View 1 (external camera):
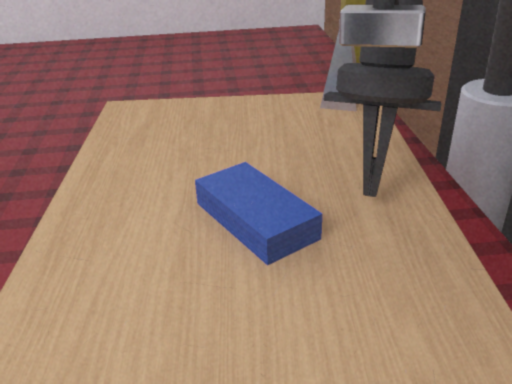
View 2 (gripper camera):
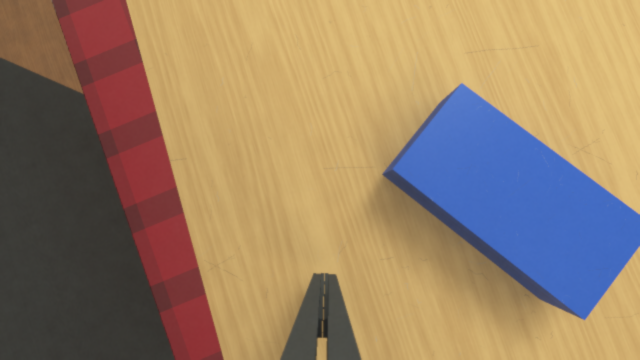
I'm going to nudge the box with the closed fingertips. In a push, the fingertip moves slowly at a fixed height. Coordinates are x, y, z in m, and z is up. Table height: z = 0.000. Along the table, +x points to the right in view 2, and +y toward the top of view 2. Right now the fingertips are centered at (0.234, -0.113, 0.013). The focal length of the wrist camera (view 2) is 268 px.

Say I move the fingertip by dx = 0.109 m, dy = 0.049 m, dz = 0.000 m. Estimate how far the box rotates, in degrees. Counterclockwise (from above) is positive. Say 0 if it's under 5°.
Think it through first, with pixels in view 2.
The push goes from (324, 280) to (528, 188).
In view 2, it goes mostly right.
The center of mass is at (503, 197).
The push's line passes through the center of mass.
Pushing right, through the center of mass, slides it with almost no turn.
Answer: 0

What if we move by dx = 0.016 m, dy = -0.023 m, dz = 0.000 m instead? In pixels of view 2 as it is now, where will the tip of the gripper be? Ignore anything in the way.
(356, 325)

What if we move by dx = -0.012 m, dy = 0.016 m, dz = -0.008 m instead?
(304, 247)
